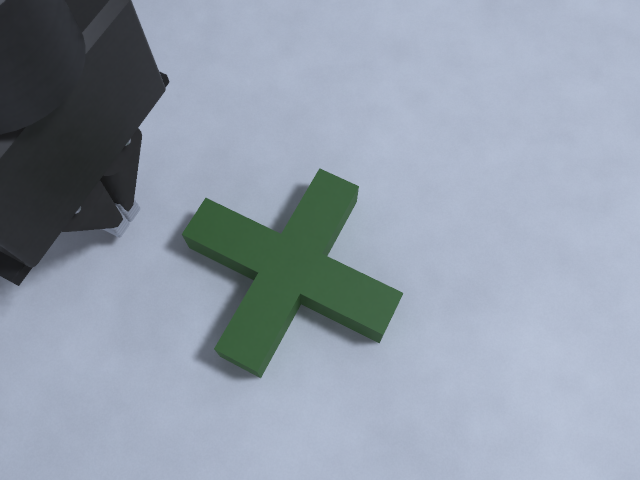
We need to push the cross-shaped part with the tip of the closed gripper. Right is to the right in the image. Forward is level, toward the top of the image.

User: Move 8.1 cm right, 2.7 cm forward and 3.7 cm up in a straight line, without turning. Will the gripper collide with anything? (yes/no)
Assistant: no
